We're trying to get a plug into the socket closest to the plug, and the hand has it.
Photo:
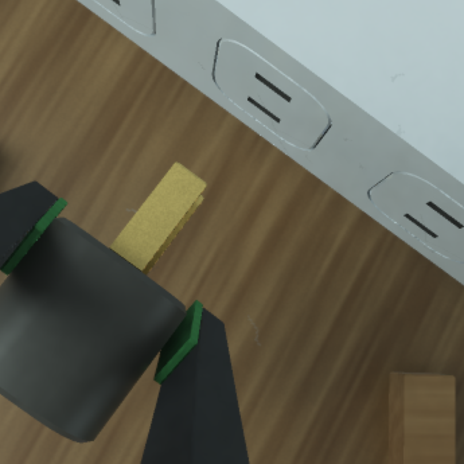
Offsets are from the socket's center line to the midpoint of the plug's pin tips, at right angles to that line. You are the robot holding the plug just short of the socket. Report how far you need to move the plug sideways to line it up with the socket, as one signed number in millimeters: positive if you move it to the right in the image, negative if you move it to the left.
+2.1 mm
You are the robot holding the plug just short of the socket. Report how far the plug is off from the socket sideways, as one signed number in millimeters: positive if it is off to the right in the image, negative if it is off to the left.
-2.1 mm
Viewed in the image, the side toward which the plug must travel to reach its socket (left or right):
Right
